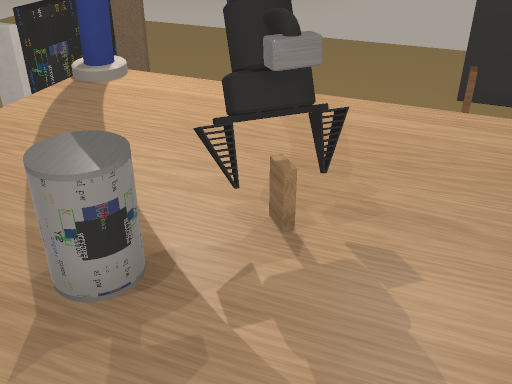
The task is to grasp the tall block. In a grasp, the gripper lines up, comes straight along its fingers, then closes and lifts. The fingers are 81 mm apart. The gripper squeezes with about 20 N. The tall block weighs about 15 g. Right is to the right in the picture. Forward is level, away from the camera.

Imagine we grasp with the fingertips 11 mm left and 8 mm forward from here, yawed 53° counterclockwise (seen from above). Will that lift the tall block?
No.
